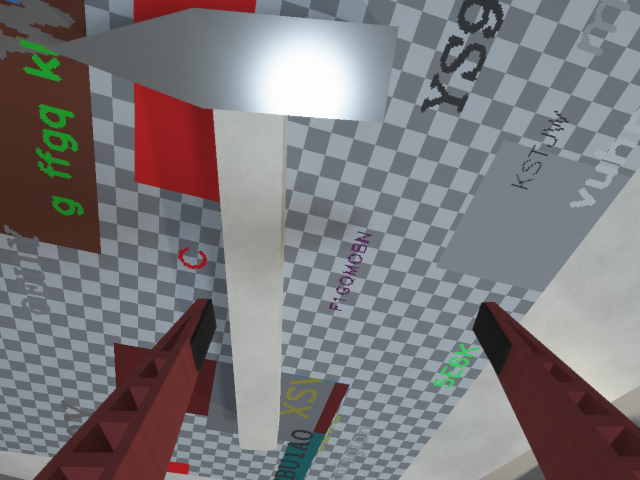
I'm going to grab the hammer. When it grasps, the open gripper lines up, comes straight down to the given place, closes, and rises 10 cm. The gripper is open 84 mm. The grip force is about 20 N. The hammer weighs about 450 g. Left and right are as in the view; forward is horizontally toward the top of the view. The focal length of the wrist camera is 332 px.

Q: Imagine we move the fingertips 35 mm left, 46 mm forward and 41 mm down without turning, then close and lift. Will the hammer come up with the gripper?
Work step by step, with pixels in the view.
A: Open fingertips: [128, 136] and [363, 141]
Their height above the table: 13 mm
Way in: clear.
The fingers overlap it by 6 mm from their tips.
Width at the pads: 23 mm
Once gripped, the pads press on it head-on.
Weight: about 450 g
Center of mass: [260, 108], 11 mm horizontally from the middle of where it's gripped
The pads can hold that.
Answer: Yes

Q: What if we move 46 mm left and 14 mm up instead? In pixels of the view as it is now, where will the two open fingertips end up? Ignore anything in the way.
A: [38, 347] and [336, 350]
